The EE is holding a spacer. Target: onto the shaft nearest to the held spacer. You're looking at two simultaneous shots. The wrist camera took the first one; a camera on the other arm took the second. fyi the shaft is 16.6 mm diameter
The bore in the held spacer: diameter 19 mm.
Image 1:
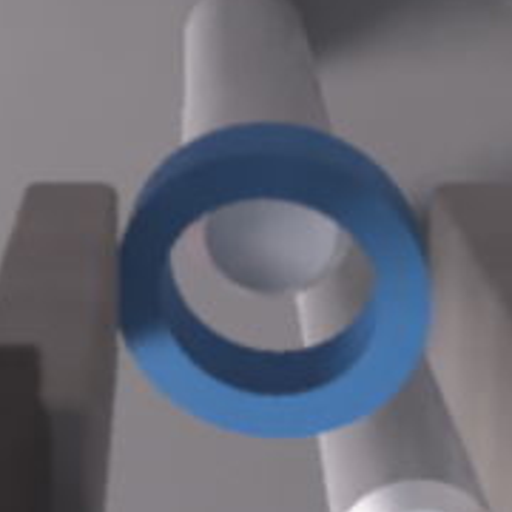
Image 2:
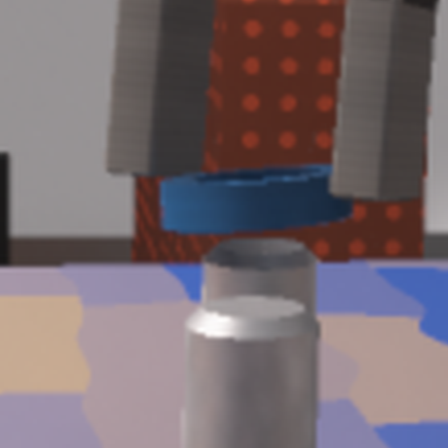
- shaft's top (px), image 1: x=270, y=234
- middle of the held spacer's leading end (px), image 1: x=272, y=259
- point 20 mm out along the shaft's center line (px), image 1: x=287, y=366
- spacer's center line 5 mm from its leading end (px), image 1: x=269, y=288
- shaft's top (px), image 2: x=260, y=245
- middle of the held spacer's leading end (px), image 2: x=259, y=221
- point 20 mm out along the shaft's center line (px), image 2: x=263, y=109
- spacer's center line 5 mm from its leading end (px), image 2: x=256, y=187
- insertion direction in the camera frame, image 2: [-0.04, 0.99, 0.15]
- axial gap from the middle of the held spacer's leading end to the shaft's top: 4 mm
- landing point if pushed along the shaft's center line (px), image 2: x=259, y=246
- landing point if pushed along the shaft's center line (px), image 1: x=269, y=238
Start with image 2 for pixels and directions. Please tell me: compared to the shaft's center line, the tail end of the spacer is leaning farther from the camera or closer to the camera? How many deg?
farther, 4°
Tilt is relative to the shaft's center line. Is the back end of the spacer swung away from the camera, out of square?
Yes
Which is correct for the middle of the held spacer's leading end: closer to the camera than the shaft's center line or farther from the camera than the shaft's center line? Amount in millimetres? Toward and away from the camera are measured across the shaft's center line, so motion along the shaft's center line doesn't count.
0 mm
